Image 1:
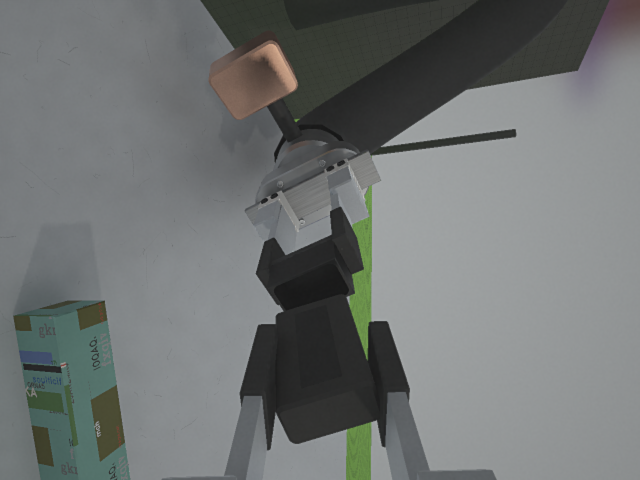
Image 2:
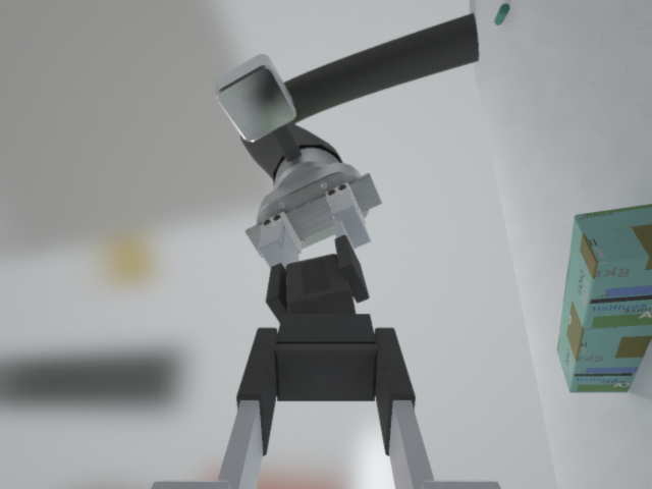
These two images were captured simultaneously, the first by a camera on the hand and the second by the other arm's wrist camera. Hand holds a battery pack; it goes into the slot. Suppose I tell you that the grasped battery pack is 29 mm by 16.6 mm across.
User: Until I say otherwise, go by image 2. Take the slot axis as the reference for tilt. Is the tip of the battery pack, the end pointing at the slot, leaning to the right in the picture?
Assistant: Yes
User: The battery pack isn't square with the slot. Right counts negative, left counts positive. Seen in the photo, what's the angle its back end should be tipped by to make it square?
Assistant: -7°
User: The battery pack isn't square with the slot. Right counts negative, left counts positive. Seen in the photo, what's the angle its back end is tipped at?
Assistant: 7°
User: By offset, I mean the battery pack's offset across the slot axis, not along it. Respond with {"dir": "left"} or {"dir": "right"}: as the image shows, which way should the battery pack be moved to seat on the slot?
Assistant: {"dir": "right"}
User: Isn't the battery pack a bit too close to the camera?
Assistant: No
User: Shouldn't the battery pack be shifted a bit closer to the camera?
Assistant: Yes
